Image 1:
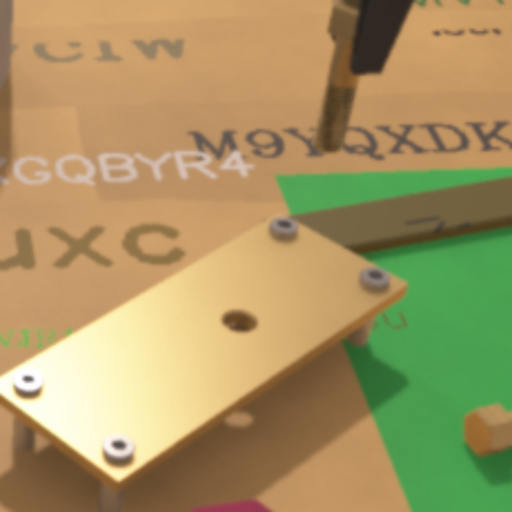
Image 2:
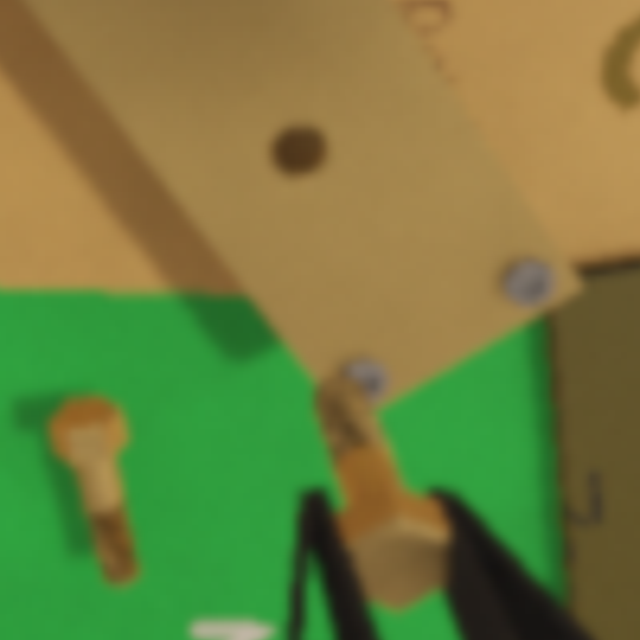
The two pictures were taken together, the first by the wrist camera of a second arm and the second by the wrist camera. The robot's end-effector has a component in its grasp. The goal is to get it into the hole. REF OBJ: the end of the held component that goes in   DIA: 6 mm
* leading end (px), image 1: x=327, y=146
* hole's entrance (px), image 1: x=239, y=320
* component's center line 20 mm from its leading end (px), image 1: x=349, y=50
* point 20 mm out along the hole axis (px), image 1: x=255, y=246
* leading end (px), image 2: x=338, y=395
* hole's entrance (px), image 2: x=298, y=153
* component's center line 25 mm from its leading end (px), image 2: x=389, y=537
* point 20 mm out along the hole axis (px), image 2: x=321, y=219
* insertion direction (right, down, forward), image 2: [0.00, -0.41, 0.91]
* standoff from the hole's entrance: 44.0 mm
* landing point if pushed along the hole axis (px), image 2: x=285, y=220
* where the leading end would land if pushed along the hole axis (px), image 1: x=283, y=321

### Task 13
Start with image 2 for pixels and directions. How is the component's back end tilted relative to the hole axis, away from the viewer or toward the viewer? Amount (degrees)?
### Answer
away, 1°

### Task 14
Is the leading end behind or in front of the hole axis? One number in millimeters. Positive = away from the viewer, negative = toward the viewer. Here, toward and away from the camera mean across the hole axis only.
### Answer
8.6

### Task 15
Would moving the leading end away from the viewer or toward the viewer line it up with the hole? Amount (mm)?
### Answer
toward, 8.6 mm

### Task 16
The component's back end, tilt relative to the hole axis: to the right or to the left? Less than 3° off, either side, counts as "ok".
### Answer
ok

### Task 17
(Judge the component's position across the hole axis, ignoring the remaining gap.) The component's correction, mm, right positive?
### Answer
4.3 mm

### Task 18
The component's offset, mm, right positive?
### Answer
-4.3 mm

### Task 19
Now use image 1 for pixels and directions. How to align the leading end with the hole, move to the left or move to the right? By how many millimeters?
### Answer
left, 9.3 mm

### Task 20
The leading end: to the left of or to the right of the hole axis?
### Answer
right
